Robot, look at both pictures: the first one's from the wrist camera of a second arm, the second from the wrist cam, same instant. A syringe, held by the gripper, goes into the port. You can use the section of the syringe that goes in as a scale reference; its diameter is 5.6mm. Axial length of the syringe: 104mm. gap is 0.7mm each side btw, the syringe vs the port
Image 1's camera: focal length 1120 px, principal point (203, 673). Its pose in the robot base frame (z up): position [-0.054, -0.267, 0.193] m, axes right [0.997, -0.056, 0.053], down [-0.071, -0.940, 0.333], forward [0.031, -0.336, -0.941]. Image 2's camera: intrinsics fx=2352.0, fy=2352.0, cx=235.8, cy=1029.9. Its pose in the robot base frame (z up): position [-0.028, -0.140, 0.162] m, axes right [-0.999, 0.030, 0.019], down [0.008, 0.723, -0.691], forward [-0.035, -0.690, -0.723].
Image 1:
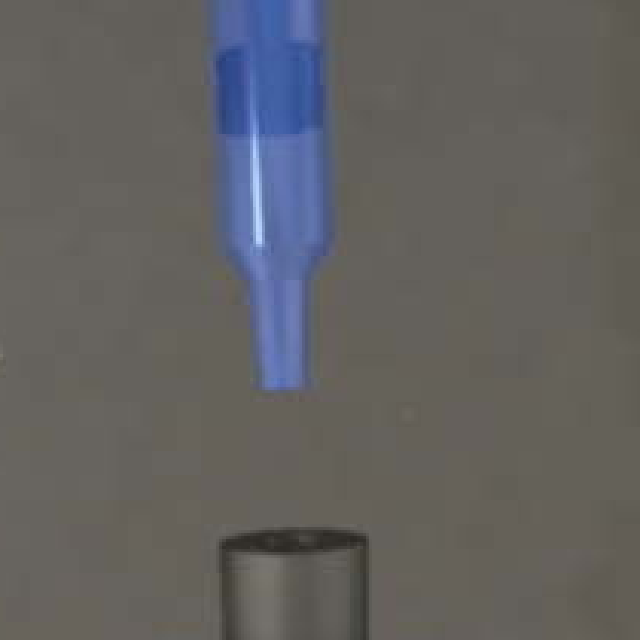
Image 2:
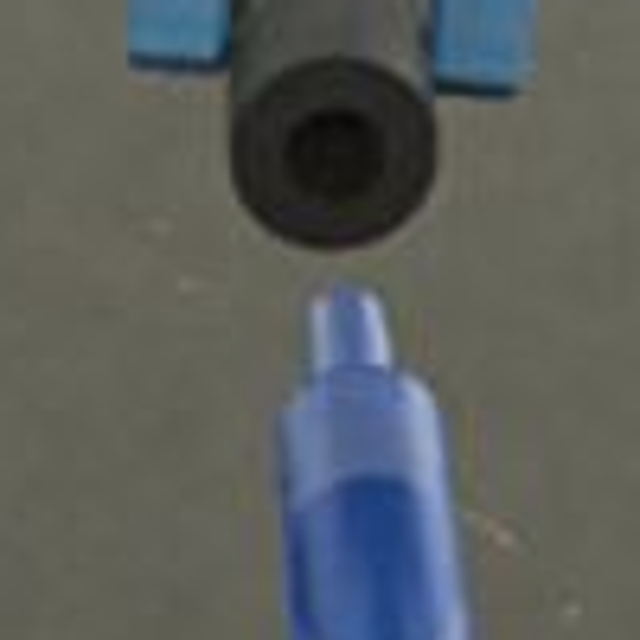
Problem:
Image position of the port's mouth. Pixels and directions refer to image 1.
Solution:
(292, 540)
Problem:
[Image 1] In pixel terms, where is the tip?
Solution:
(281, 388)
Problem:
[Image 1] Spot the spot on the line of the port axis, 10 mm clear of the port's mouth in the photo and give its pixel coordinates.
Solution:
(290, 433)
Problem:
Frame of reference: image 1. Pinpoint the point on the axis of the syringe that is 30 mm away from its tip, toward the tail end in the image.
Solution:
(266, 35)
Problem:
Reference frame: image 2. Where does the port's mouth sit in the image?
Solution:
(334, 157)
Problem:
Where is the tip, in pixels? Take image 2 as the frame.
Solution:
(345, 319)
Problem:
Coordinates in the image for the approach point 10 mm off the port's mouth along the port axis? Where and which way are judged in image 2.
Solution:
(341, 238)
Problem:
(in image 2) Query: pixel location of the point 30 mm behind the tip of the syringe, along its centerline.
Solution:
(378, 622)
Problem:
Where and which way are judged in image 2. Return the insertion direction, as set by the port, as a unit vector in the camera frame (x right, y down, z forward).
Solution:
[-0.02, -0.76, 0.65]
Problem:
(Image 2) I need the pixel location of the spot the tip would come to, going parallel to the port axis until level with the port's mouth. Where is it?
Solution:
(335, 202)
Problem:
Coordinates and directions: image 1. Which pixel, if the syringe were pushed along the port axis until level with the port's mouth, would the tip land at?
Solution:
(285, 535)
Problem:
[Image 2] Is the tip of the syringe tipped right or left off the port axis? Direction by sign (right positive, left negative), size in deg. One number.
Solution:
-1
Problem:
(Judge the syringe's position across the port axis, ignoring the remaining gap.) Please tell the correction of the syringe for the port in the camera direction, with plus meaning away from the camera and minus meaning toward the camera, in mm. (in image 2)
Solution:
-3.3 mm
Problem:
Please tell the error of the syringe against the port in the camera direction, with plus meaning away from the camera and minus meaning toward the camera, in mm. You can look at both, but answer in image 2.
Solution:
+3.3 mm
